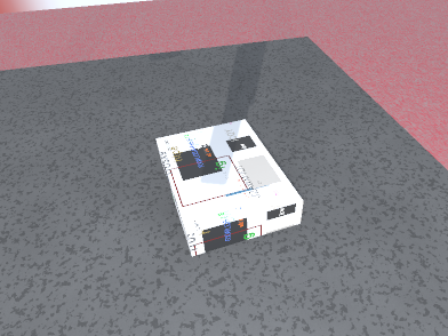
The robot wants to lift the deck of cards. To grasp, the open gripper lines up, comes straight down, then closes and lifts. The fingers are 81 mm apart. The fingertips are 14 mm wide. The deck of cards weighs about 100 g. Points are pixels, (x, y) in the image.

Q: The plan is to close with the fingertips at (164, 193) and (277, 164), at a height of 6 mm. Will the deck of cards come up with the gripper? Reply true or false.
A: true
